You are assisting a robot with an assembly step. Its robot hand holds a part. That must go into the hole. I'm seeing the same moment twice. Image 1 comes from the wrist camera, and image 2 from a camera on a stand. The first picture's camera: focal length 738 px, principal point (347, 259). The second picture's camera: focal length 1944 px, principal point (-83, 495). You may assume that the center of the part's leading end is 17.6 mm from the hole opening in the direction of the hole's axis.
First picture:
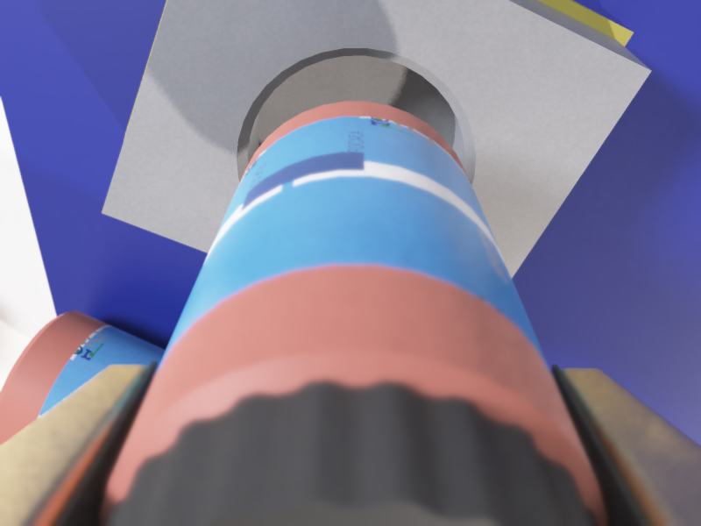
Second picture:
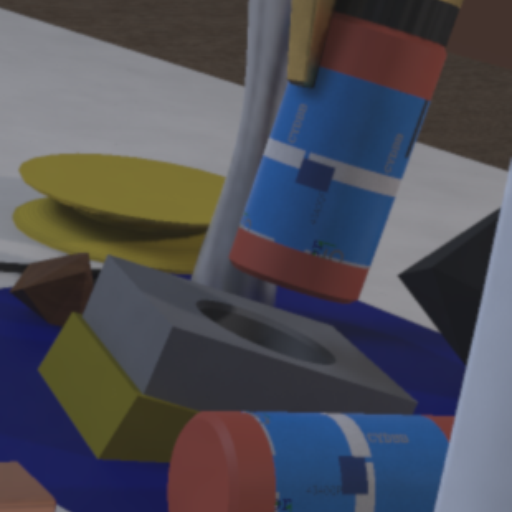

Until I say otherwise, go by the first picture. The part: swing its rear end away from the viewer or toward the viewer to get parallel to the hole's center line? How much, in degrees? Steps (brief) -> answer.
If it were straight, the part would be seen about 28° from end-on
It's seen about 22° from end-on
Its rear end leans 28 - 22 = 6° toward the viewer, so its leading end points away from the viewer
So: 6° away
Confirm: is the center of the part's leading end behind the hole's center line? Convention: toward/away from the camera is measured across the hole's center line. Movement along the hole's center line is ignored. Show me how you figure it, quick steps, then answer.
The first picture: leading end at (355, 214), hole at (355, 167)
The second picture: leading end at (291, 283), hole at (265, 331)
Let g be the gap along the axis, d the offset away from the first picture's camera, and s the offset to the right in the first picture
s ≈ -0.1 mm
In the first picture it looks 8.7 mm out along the axis: 0.41 g + 0.91 d = 8.7
In the second picture it looks 17.1 mm out along the axis: 0.98 g - 0.12 d + 0.15 s = 17.1
Solving: g = 17.7 mm, d = 1.6 mm
So: Yes
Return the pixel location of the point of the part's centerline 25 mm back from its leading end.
(354, 274)
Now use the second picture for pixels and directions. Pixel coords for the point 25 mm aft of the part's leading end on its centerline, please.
(317, 208)
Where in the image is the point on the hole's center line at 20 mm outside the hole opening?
(291, 274)
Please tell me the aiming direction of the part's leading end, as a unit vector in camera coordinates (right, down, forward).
[-0.29, 0.92, 0.26]
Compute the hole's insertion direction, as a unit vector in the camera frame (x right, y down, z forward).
[-0.34, 0.88, 0.33]
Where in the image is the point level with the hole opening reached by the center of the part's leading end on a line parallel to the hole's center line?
(268, 333)
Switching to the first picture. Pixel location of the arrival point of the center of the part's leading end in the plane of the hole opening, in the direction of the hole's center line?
(355, 174)
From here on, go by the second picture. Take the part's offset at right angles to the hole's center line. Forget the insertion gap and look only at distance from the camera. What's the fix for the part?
Move it away from the camera.
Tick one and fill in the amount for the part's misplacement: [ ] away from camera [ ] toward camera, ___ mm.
Toward camera, 1.1 mm
